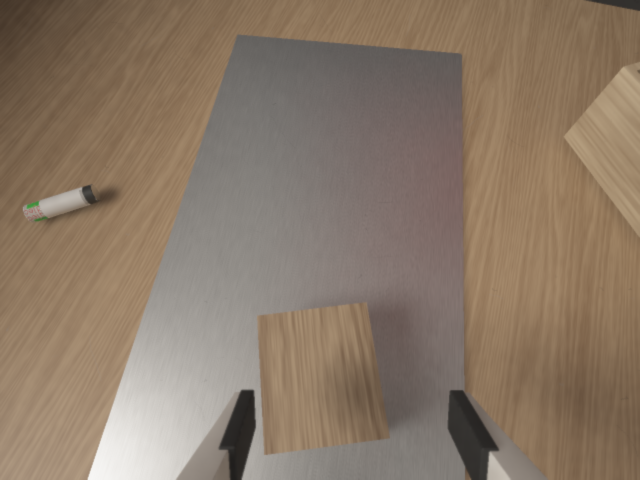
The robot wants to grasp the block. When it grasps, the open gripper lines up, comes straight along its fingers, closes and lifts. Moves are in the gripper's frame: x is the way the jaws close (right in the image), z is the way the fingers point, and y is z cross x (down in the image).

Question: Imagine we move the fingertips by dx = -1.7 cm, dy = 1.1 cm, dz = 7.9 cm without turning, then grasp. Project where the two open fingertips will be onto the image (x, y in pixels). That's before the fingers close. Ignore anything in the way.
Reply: [251, 347] and [381, 347]

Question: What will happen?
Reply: It's held firmly, and lifts cleanly.

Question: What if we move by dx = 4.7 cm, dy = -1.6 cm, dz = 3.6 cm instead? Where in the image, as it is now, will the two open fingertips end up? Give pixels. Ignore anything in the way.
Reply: [358, 337] and [520, 337]

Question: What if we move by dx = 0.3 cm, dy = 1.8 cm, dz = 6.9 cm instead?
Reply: [282, 366] and [416, 366]

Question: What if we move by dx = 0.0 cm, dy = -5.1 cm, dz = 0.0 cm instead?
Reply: [250, 294] and [454, 293]

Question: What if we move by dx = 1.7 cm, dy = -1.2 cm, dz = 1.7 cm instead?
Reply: [297, 362] and [474, 362]

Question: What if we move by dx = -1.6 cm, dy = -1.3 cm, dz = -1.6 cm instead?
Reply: [206, 403] and [421, 404]

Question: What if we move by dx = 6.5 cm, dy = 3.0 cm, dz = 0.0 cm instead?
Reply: [404, 469] and [593, 470]

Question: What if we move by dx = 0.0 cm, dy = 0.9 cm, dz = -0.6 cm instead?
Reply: [253, 436] and [451, 437]
